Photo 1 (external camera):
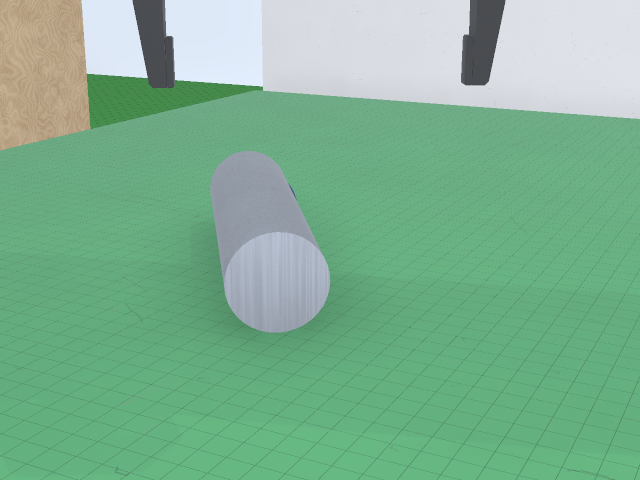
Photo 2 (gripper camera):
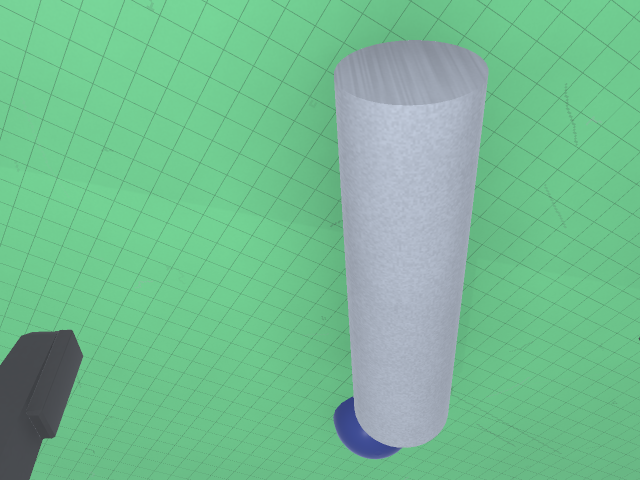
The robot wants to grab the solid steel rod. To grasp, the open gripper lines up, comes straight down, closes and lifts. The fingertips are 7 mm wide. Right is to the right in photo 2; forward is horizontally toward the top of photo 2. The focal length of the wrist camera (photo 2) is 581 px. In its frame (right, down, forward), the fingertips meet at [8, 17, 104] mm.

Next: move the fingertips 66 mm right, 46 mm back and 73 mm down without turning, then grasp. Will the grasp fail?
Yes.
